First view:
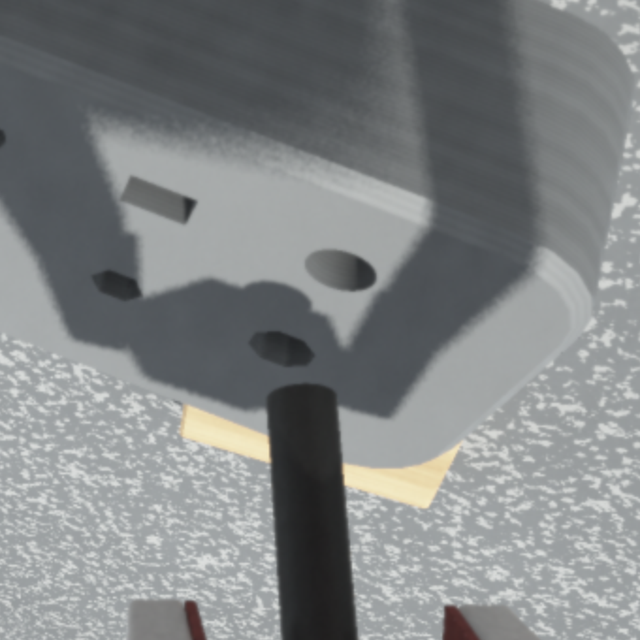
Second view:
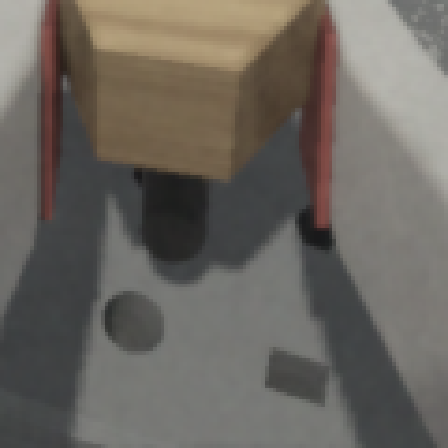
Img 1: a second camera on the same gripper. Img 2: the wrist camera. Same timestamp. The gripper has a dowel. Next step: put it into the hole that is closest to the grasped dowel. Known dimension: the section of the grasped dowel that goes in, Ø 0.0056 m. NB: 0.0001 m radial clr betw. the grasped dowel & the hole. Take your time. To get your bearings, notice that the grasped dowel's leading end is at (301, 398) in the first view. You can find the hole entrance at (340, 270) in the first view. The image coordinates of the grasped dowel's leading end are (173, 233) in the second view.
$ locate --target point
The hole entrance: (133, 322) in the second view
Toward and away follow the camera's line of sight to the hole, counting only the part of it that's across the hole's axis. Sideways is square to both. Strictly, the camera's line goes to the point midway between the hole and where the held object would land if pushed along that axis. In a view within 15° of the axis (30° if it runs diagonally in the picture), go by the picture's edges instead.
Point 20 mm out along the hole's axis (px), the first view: (279, 487)
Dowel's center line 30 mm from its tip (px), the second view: (184, 35)
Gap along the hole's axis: 10.2 mm
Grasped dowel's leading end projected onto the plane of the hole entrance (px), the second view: (135, 282)
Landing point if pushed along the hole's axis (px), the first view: (331, 293)
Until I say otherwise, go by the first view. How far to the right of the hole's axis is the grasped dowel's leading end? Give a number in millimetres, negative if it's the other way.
-0.2
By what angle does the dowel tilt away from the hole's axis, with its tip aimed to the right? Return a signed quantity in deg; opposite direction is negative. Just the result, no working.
-18
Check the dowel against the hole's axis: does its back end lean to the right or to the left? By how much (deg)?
Right, 18°
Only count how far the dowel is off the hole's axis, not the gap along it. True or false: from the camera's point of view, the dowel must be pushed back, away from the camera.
False
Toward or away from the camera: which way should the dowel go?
Toward the camera
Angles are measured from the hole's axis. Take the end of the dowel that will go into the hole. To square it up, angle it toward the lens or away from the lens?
Away from the lens
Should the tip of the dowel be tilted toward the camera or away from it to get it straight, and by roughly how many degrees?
Away from the camera, 2°
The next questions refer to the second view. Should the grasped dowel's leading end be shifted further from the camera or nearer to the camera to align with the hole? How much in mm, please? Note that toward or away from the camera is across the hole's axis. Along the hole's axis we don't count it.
Nearer, 3.3 mm
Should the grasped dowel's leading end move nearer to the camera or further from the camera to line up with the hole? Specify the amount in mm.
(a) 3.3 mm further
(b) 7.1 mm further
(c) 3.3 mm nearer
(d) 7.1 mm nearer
c
